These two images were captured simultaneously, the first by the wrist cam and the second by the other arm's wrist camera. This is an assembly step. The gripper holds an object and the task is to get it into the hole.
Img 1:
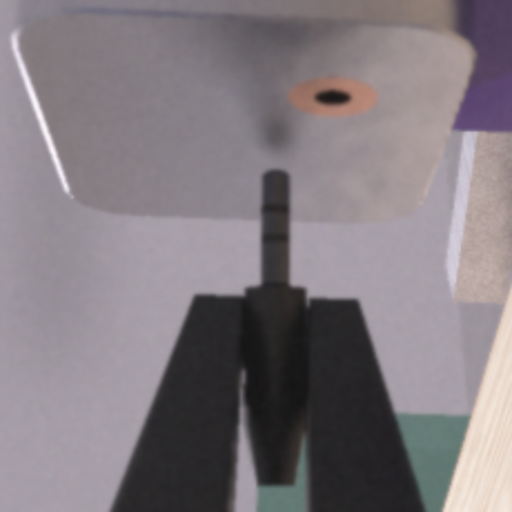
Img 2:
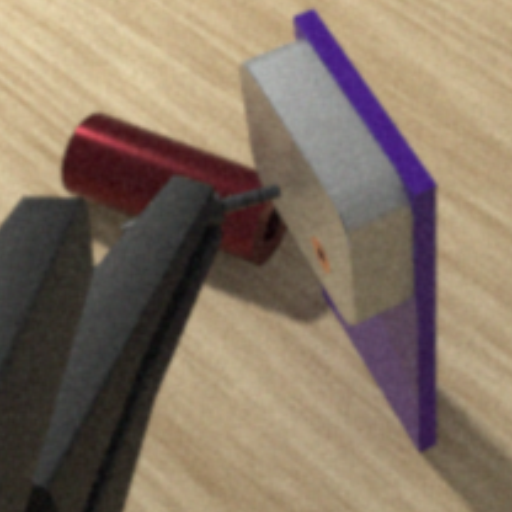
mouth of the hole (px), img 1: (332, 97)
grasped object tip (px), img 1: (275, 171)
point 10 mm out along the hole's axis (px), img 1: (331, 185)
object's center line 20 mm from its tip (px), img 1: (275, 339)
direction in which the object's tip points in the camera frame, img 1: [0.00, -0.99, 0.13]
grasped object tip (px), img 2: (280, 190)
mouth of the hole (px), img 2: (321, 255)
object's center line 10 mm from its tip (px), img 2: (238, 202)
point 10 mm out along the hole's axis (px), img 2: (281, 272)
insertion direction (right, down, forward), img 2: [0.87, -0.39, 0.32]
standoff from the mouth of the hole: 1.6 mm
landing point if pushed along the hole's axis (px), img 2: (286, 187)
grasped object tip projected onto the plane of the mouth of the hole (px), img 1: (276, 158)

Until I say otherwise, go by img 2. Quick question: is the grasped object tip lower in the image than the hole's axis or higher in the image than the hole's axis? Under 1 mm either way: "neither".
higher

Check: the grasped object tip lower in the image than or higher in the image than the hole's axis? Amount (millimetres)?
17.5 mm higher

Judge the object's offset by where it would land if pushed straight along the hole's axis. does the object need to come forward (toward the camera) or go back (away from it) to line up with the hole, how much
forward, 5.2 mm

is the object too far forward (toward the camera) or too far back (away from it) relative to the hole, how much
too far back, 5.2 mm

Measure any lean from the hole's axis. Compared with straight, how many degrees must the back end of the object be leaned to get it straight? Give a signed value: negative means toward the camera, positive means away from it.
-7°

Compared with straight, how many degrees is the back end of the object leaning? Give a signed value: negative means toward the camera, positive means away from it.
+7°

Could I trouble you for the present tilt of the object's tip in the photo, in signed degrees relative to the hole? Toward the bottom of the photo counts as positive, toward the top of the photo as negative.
+8°

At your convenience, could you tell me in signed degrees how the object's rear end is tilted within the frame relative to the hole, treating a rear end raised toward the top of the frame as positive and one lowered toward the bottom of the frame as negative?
+8°

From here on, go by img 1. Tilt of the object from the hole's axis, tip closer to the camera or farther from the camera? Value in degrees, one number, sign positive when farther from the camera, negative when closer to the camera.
-11

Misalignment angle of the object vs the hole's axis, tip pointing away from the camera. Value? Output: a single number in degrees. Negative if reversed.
-11

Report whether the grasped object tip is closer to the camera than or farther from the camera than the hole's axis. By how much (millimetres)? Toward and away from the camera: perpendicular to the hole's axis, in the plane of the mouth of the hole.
17.2 mm farther
